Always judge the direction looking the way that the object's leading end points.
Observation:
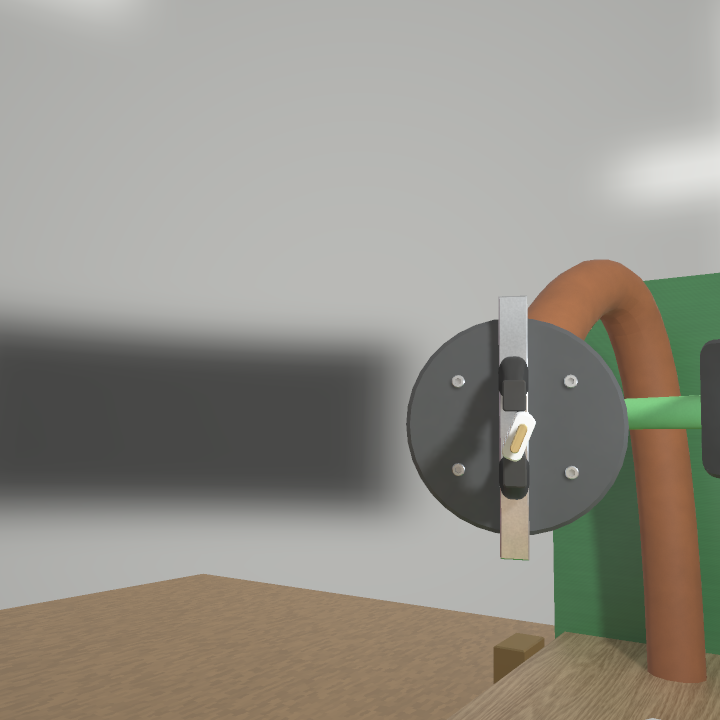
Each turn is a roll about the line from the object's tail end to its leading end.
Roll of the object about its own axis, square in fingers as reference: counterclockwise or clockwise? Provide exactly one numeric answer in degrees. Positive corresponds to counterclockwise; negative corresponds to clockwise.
22.4

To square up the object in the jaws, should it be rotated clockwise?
yes
